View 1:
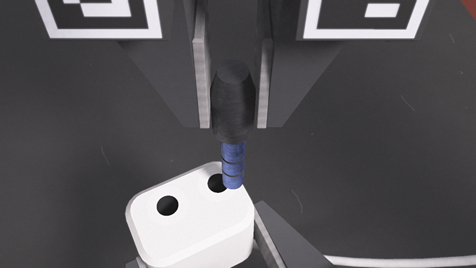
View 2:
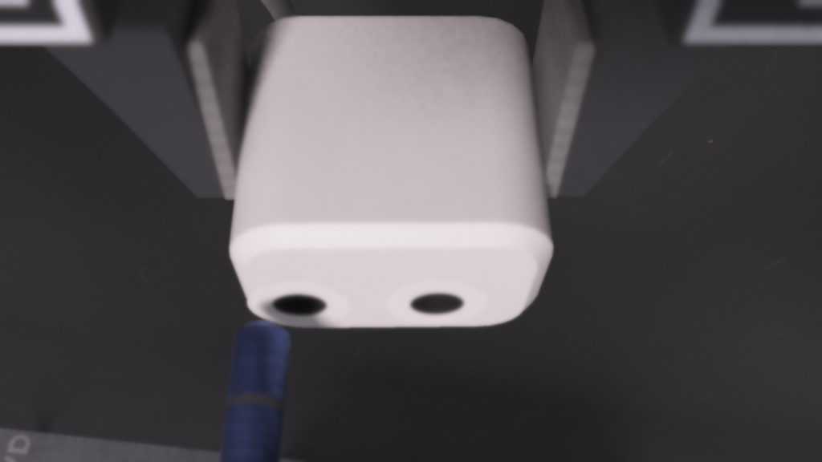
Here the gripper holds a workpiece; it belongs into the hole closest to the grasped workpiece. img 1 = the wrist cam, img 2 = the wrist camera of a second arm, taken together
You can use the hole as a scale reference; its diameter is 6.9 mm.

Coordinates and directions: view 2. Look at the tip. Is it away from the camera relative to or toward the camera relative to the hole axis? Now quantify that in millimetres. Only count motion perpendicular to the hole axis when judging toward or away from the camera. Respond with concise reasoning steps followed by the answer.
View 2: tip at (264, 328), hole at (299, 304)
View 1: tip at (233, 181), hole at (218, 183)
Let g be the gap along the axis, d the offset away from view 2's camera, and s the offset to the right in view 2
s ≈ -4.0 mm
In view 2 it looks 2.9 mm out along the axis: 0.91 g + 0.41 d + 0.01 s = 2.9
In view 1 it looks -0.1 mm out along the axis: 0.45 g + 0.88 d - 0.16 s = -0.1
Solving: g = 4.7 mm, d = -3.2 mm
So: Toward, 3.2 mm
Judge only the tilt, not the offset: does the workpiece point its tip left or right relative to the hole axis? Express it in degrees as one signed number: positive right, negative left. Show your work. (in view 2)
Tip at (264, 328)
10 mm back along its center line: (255, 412)
If it were straight, that would be at (257, 412)
The difference has a component of 2.1 px left
At about 9.21 px/mm, that's 2.1 / 9.21 = 0.2 mm
Its rear end leans asin(0.2 / 10) = 1° that way, so its tip points right
So: 1
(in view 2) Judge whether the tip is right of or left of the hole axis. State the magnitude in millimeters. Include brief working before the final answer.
Tip at (264, 328), hole at (299, 304)
Gap along the axis ≈ 4.6 mm
Pushed straight in, it lands at (267, 292)
Its miss has a component of 33.3 px left
Scale that way ≈ 8.3 px/mm
Offset = 33.3 / 8.3 = 4.0 mm
So: Left, 4.0 mm
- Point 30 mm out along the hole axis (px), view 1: (212, 131)
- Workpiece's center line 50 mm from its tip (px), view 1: (232, 73)
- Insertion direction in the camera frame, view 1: [0.02, 0.54, 0.84]
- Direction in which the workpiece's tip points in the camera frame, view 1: [-0.01, 0.54, 0.84]
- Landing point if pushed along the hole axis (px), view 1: (233, 188)
